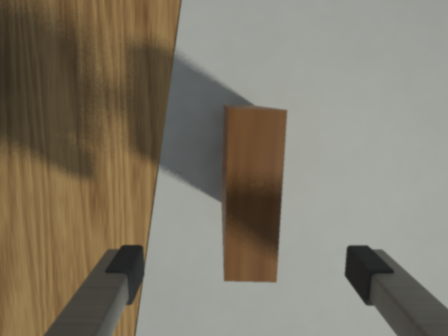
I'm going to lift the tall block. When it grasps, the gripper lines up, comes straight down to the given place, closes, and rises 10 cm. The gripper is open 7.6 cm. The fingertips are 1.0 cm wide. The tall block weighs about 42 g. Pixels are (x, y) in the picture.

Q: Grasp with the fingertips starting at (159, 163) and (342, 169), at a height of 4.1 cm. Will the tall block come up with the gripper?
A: Yes
